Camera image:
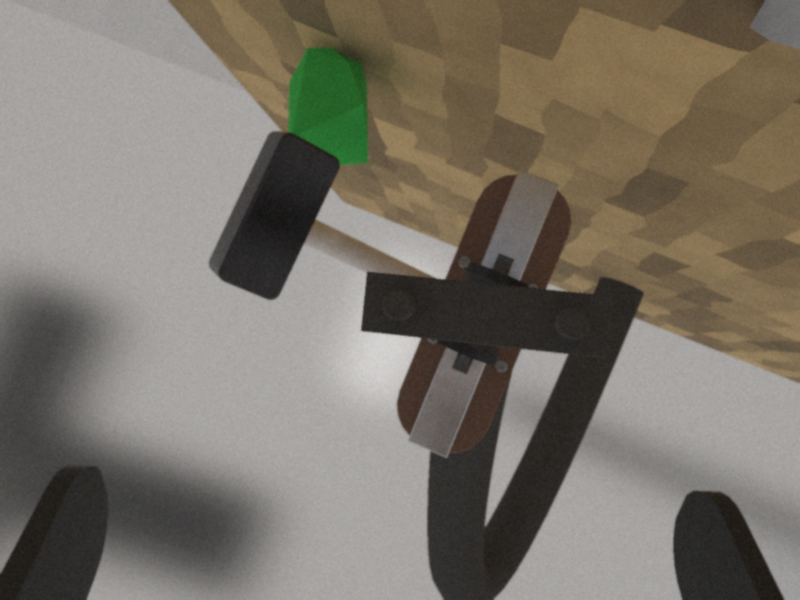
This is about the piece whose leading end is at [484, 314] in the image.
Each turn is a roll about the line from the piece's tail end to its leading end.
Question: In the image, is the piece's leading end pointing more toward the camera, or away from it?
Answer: Toward

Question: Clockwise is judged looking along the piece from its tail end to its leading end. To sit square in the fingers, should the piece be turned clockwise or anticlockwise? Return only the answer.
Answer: Anticlockwise

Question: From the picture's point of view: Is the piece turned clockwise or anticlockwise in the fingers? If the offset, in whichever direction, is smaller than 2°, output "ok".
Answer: Anticlockwise
